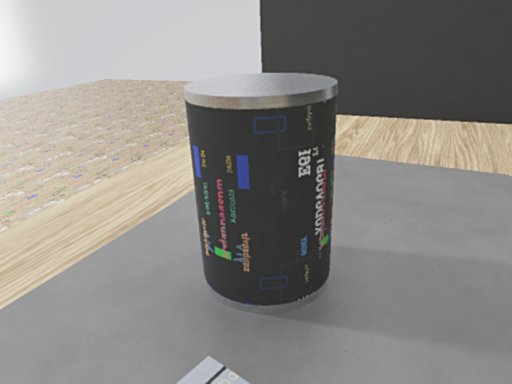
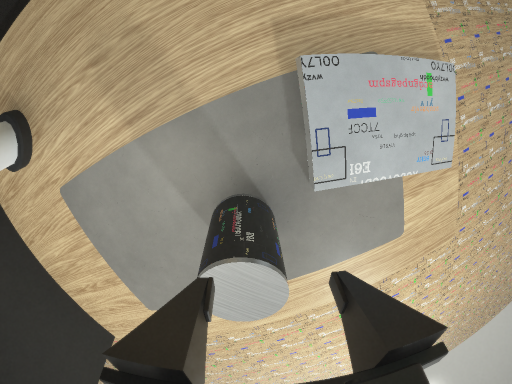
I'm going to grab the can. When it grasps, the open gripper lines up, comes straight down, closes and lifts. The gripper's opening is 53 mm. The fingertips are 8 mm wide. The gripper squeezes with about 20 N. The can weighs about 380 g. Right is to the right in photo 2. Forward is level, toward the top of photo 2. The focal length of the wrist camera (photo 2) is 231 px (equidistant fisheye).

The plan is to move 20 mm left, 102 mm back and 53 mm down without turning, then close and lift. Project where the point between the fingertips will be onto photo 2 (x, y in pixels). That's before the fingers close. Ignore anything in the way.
(240, 315)

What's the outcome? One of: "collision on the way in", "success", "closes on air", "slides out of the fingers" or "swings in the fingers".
slides out of the fingers
